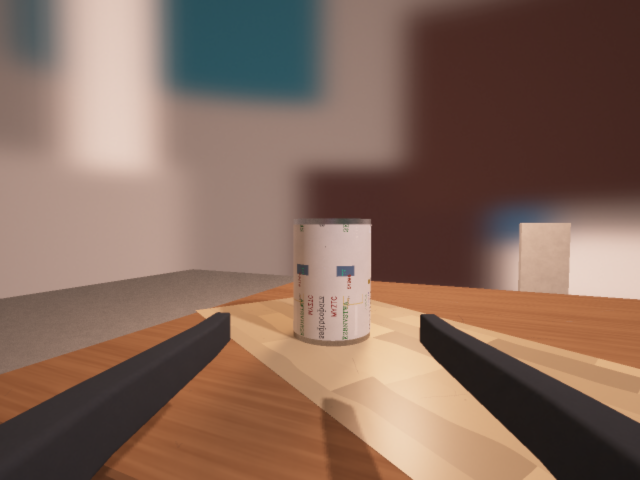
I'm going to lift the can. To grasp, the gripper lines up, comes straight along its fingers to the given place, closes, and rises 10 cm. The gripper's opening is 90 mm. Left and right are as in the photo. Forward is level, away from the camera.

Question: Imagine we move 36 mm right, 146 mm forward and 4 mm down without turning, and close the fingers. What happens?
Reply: A finger hits the can on the way in.

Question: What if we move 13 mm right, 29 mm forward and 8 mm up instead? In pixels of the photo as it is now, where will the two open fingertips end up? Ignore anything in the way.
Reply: (267, 298) and (427, 299)

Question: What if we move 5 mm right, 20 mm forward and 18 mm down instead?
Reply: (249, 349) and (417, 350)

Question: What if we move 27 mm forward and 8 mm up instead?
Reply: (242, 298) and (405, 299)

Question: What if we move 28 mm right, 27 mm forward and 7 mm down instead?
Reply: (292, 325) and (454, 327)

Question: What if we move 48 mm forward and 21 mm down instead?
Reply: (251, 337) and (396, 338)

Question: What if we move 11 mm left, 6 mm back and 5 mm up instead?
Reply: (202, 320) and (399, 322)

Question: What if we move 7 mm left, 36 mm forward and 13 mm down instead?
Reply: (234, 330) and (388, 332)
